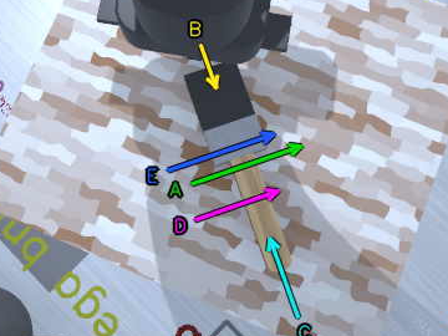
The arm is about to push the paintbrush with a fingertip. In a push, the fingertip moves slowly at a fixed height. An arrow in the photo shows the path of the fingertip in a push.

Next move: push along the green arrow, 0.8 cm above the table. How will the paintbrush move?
It slides, and turns counterclockwise by about 45° (seen from above).
